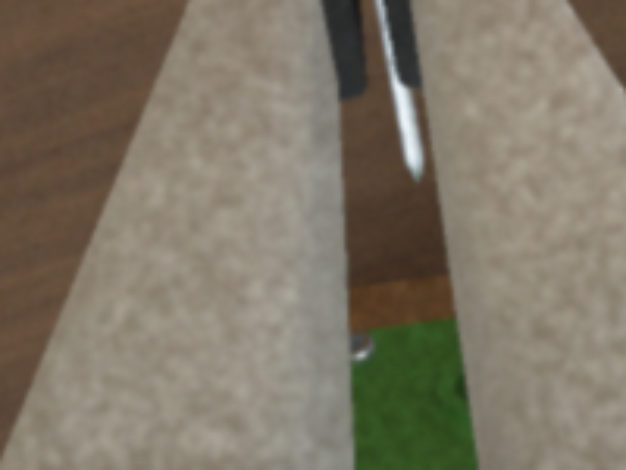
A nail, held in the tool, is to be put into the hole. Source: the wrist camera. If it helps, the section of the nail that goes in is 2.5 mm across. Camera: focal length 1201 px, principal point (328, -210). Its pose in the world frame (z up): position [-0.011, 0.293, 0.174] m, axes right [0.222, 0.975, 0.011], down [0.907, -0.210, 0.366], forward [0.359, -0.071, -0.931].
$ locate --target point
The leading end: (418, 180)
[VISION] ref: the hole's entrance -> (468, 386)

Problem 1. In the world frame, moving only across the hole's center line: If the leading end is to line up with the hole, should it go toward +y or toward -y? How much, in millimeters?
+y, 2 mm

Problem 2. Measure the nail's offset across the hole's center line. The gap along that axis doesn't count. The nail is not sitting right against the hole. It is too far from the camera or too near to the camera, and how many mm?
Too near to the camera, by 1 mm.

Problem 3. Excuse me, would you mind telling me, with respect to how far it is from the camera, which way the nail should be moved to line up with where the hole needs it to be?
Farther from the camera

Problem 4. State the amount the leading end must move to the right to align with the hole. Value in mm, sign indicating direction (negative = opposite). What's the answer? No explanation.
2

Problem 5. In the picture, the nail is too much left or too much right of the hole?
Too much left

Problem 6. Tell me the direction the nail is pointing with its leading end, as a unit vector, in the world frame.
[1.00, -0.05, 0.00]

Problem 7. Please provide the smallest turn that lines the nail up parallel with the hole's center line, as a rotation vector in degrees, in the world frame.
[0, 0, 0]

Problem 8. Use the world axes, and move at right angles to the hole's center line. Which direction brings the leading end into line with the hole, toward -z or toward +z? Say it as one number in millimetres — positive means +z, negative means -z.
-1

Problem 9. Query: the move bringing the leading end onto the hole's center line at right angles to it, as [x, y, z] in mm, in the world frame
[0.1, 1.7, -1.3]
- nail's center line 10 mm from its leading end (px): (406, 115)
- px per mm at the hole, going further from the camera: 6.1
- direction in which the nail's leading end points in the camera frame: [0.17, 0.92, 0.36]

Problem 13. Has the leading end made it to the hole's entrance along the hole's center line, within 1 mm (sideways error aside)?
no
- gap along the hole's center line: 37 mm
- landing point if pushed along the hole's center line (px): (457, 395)
